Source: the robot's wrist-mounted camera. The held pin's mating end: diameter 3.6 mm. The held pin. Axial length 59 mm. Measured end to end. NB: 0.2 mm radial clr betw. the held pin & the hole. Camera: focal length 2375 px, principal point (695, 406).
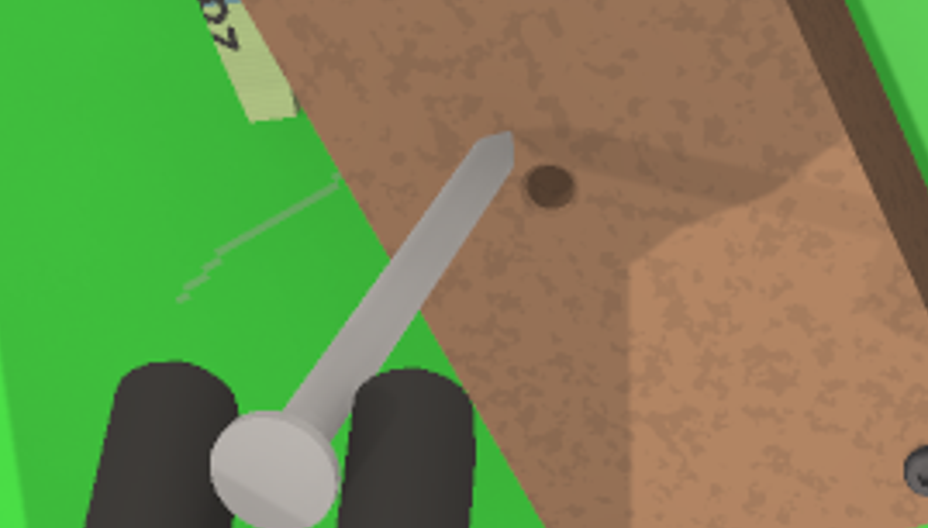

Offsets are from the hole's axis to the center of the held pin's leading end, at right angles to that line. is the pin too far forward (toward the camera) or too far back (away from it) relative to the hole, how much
too far forward, 4 mm

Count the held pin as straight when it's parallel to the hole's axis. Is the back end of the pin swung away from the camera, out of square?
No

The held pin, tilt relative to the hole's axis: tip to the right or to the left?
Right

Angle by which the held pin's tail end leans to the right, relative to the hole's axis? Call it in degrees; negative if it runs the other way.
-7

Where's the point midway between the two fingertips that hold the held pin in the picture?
(301, 407)

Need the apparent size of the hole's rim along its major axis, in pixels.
48

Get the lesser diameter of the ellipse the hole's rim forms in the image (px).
42

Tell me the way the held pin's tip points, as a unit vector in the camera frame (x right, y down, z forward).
[0.17, -0.45, 0.88]

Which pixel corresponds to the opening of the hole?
(549, 190)

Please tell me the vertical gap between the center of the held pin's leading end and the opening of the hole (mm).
0

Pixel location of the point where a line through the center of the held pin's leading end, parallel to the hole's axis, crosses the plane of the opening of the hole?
(509, 133)

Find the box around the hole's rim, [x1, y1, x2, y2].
[525, 168, 573, 211]

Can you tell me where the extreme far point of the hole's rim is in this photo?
(543, 210)

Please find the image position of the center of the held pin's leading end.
(508, 134)

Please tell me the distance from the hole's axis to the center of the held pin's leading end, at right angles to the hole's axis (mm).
6
